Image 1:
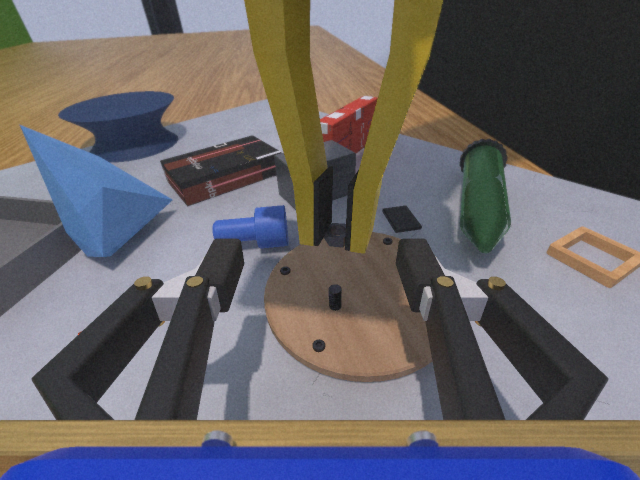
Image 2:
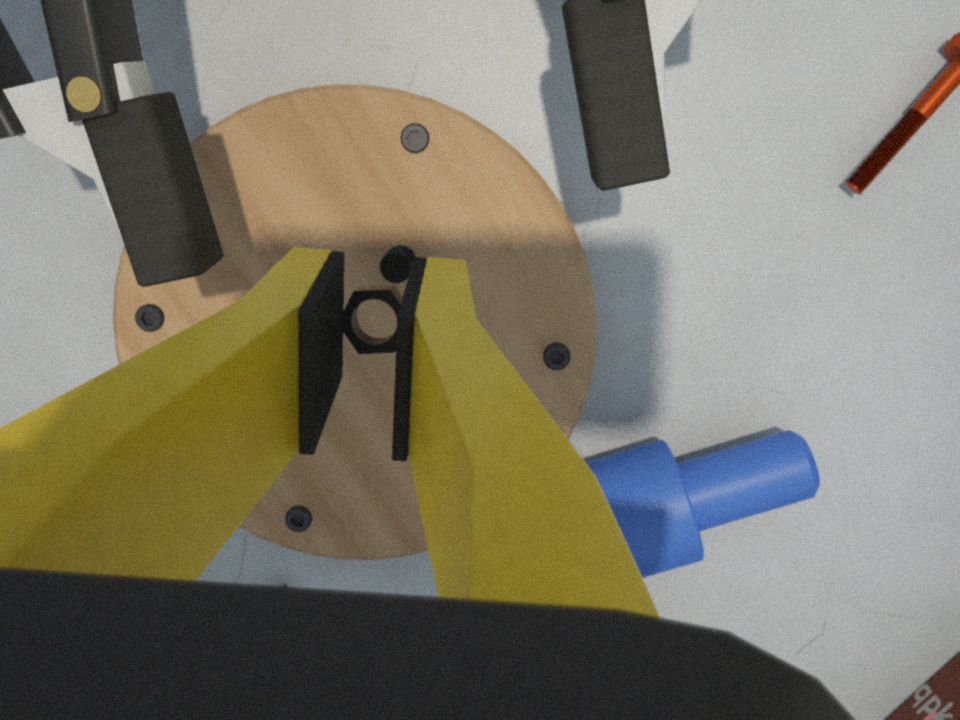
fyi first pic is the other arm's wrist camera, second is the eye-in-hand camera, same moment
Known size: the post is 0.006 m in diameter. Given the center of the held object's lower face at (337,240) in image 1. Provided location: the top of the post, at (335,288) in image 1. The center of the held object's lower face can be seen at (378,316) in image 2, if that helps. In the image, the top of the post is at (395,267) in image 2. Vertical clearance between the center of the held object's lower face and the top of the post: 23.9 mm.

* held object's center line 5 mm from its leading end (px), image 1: (337,230)
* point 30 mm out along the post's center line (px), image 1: (334,234)
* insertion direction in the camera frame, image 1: [0.04, 0.79, 0.61]
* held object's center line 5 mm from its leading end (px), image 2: (374,321)
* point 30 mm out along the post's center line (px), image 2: (376,292)
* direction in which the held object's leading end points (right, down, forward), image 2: [0.03, -0.22, 0.98]
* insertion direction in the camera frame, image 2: [0.00, -0.22, 0.98]
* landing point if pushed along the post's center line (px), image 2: (393,293)
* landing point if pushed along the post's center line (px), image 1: (337,281)
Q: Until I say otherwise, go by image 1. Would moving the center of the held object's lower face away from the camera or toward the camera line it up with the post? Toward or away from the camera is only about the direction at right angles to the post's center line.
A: toward
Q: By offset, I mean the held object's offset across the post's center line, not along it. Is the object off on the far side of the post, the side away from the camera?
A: Yes
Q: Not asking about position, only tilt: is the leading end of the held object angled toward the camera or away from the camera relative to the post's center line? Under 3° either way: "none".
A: none
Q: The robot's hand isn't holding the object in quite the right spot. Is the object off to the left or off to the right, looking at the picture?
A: It's off to the right.
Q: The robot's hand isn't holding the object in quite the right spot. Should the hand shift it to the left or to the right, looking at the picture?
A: It should shift it to the left.
